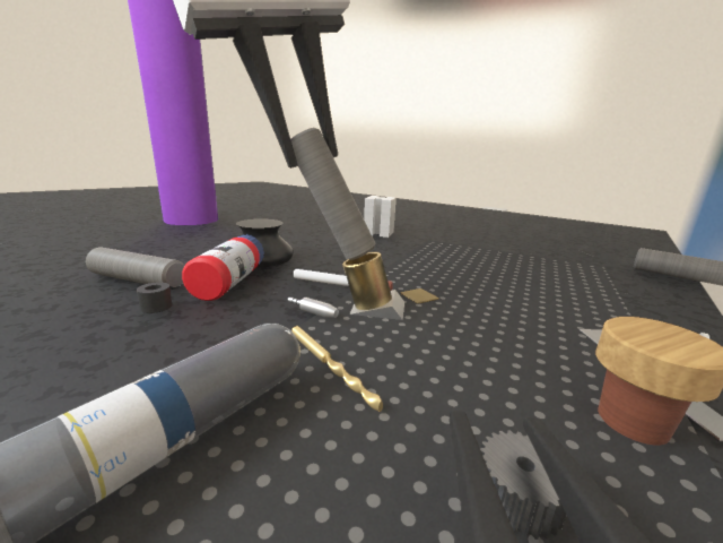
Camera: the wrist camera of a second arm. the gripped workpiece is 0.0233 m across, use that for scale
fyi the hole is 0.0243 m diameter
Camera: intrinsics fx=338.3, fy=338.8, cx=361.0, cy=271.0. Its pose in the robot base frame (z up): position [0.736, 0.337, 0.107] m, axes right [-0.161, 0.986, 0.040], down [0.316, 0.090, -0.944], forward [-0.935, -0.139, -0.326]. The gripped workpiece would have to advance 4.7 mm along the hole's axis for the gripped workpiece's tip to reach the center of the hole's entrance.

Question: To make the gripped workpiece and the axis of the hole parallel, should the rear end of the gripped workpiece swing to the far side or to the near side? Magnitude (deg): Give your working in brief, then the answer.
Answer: If it were straight, the gripped workpiece would be seen about 77° from end-on
It's seen about 80° from end-on
Its rear end leans 80 - 77 = 3° to the far side, so its leading end points to the near side
Final answer: 3 degrees to the near side
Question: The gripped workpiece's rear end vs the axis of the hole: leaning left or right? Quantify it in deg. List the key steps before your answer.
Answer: Leading end at (362, 253)
50 mm back along its center line: (328, 187)
If it were straight, that would be at (342, 181)
The difference has a component of 14.5 px left
At about 1.51 px/mm, that's 14.5 / 1.51 = 9.6 mm
Its rear end leans asin(9.6 / 50) = 11° that way, so its leading end points right
Final answer: 11 degrees left
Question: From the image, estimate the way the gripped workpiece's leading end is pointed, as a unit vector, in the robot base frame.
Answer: [-0.01, 0.49, -0.87]
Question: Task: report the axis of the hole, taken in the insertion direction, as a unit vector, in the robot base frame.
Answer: [0.00, 0.31, -0.95]
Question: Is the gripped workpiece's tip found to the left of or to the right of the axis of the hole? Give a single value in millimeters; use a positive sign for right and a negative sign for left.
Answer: 1.4
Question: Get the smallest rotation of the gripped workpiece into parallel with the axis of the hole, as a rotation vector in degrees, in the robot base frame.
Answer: [-11, 0, 0]
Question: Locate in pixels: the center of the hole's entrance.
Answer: (361, 258)
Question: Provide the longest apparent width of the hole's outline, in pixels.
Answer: 34
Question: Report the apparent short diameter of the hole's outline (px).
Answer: 8
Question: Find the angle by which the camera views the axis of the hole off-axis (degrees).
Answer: 76
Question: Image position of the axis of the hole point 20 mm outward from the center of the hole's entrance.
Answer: (353, 232)
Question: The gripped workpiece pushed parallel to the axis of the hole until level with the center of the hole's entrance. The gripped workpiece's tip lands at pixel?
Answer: (363, 259)
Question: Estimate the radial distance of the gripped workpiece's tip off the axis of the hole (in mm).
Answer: 3.8
